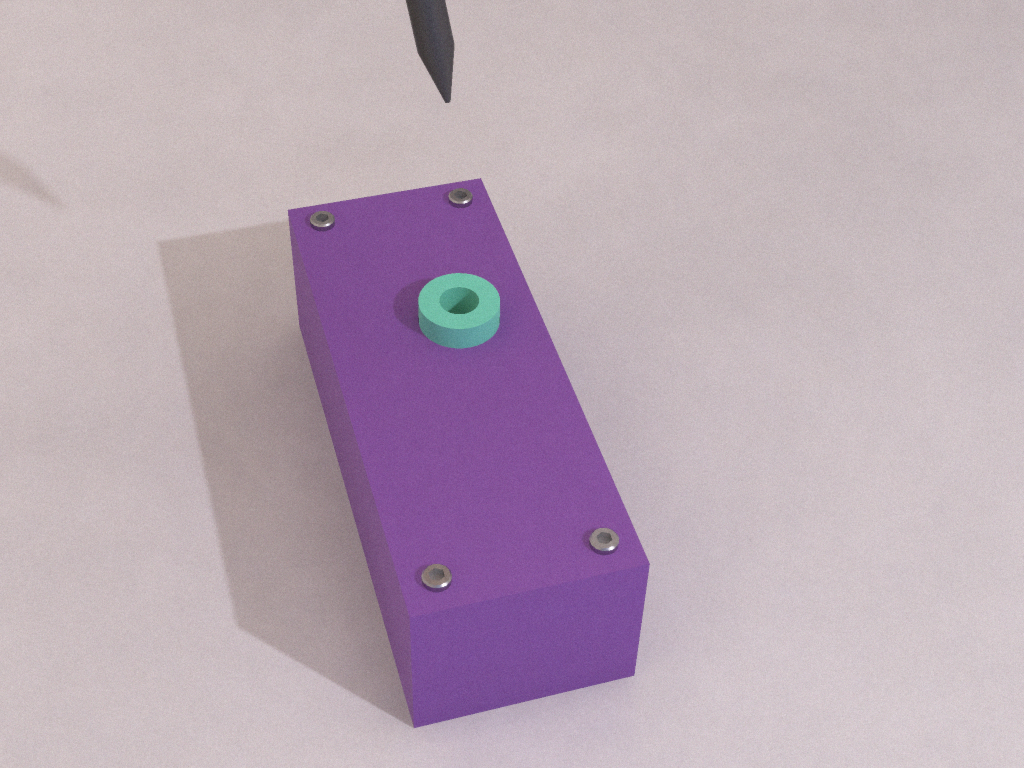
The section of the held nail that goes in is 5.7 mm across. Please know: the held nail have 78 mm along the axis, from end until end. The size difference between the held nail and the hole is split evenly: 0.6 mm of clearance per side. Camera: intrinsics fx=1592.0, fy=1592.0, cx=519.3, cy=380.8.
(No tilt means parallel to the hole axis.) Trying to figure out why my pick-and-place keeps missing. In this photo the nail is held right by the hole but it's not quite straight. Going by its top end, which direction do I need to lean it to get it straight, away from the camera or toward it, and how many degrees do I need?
Toward the camera, 17°
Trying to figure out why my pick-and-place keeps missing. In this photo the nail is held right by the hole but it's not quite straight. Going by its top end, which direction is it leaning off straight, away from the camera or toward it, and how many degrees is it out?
Away from the camera, 17°
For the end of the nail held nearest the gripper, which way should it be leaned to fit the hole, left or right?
right
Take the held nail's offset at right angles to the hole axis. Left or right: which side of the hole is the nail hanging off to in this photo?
left
